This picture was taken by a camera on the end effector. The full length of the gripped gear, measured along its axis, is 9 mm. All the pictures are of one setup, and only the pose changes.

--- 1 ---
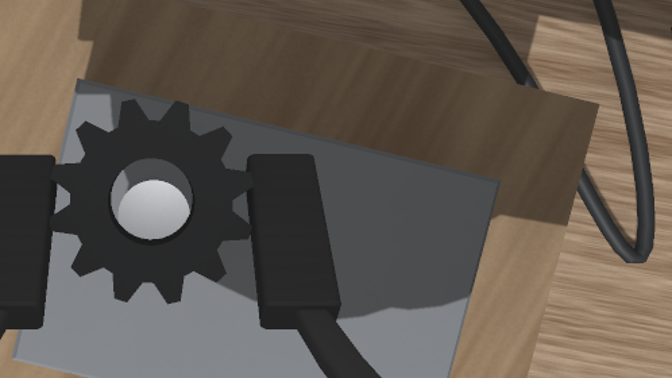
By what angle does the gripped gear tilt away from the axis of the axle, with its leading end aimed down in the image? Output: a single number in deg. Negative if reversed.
0
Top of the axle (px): [154, 216]
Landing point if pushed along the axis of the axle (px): [151, 195]

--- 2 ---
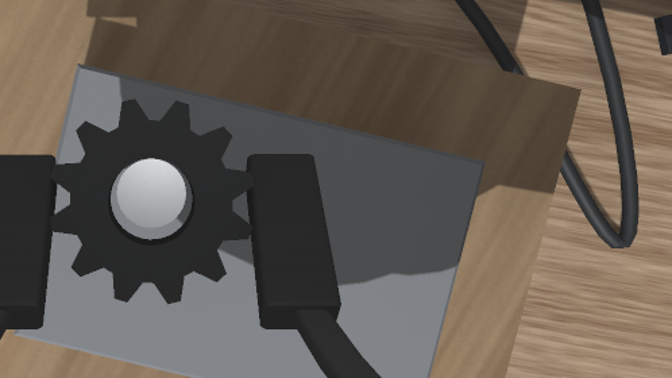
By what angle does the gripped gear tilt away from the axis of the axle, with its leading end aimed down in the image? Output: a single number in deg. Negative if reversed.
0
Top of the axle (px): [151, 193]
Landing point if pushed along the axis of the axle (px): [151, 193]

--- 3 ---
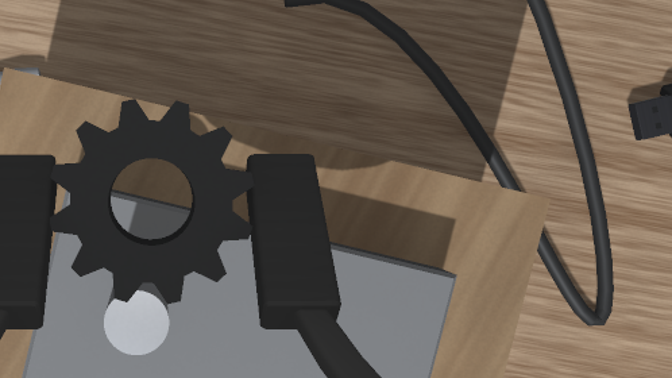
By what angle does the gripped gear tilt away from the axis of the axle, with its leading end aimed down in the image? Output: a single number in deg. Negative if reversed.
0
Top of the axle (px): [136, 322]
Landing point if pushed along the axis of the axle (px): [151, 191]

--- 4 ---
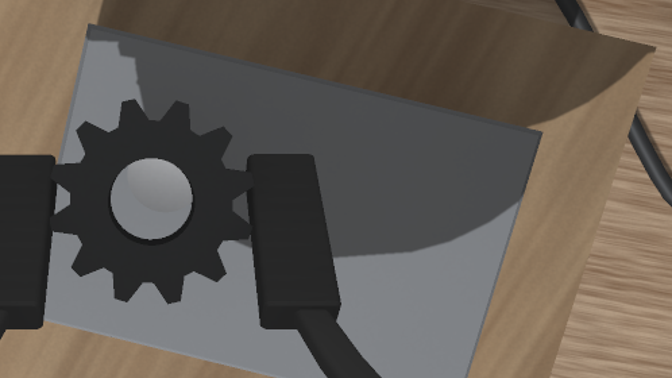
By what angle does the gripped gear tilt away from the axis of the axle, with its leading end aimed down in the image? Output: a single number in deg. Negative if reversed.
5
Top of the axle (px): [165, 174]
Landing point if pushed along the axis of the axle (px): [152, 195]

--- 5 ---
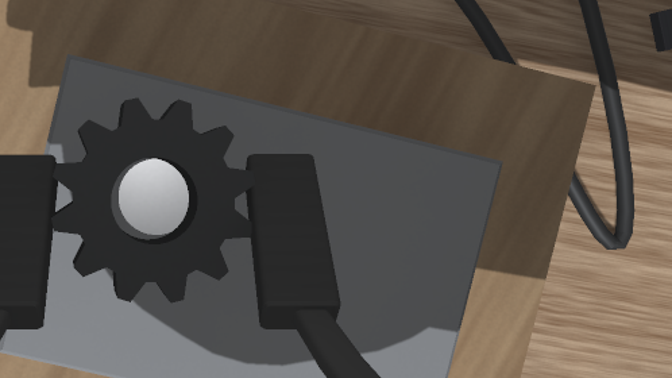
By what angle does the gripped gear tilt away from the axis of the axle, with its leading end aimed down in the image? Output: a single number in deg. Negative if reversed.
1
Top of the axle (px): [156, 196]
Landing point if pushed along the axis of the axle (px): [147, 197]

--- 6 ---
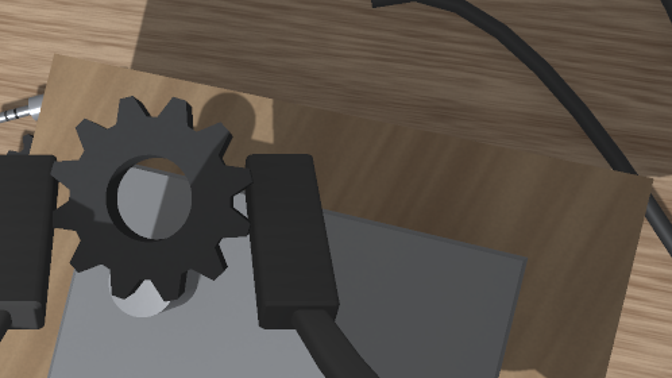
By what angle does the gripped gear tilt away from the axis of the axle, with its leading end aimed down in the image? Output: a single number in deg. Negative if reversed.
-3
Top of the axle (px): [141, 283]
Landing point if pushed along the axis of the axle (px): [180, 204]

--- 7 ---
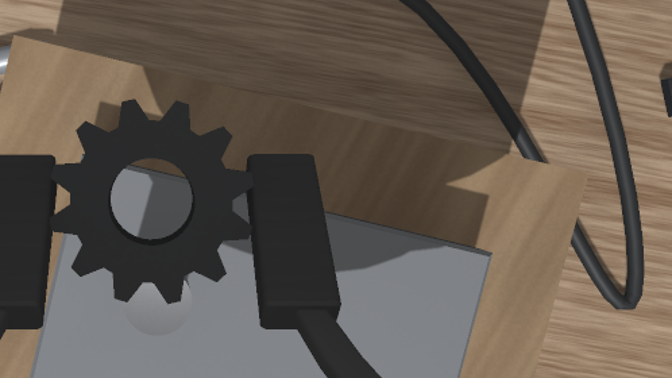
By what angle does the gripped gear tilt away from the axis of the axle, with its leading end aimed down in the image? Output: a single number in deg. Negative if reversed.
0
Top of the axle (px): [157, 301]
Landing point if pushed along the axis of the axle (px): [151, 193]
